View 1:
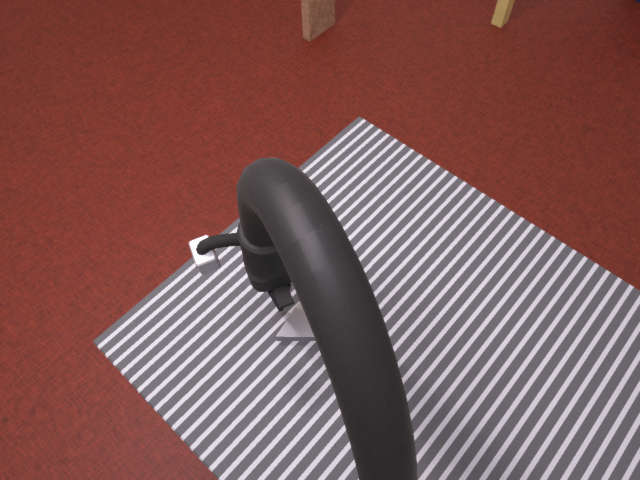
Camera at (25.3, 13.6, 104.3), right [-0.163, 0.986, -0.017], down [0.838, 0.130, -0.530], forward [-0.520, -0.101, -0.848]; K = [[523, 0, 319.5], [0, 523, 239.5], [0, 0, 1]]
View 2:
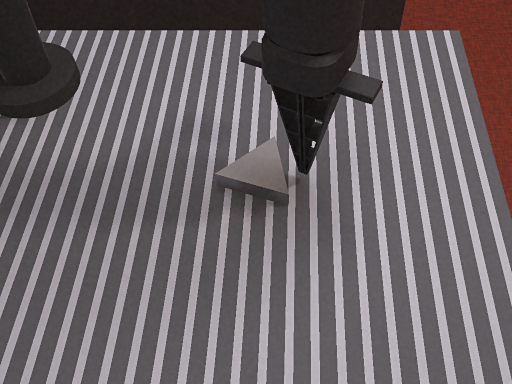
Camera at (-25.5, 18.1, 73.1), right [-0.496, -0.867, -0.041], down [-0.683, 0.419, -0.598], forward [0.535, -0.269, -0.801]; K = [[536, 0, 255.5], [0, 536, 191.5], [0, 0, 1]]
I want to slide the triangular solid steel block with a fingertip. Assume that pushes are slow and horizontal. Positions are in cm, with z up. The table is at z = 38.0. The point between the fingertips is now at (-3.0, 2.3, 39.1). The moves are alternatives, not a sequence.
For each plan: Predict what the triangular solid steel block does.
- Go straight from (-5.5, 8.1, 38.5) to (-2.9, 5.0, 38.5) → It slides, and turns counterclockwise by about 20° (seen from above).
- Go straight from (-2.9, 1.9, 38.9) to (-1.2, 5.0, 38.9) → It slides along with almost no turn.
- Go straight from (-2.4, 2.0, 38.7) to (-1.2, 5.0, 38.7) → It slides along with almost no turn.
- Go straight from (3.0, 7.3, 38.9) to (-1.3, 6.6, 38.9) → It slides, and turns counterclockwise by about 35° (seen from above).
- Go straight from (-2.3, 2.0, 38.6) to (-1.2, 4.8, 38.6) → It slides along with almost no turn.
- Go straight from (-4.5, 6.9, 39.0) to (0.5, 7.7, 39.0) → It slides, and turns clockwise by about 20° (seen from above).
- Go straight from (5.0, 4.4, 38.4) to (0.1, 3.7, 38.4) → It slides, and turns clockwise by about 20° (seen from above).
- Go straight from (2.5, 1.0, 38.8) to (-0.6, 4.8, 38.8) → It slides along with almost no turn.
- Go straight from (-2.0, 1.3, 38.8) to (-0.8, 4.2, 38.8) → It slides, and turns counterclockwise by about 15° (seen from above).
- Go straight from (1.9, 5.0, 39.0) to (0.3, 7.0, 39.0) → It slides, and turns counterclockwise by about 15° (seen from above).
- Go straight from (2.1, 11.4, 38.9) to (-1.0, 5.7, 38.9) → It slides, and turns counterclockwise by about 25° (seen from above).
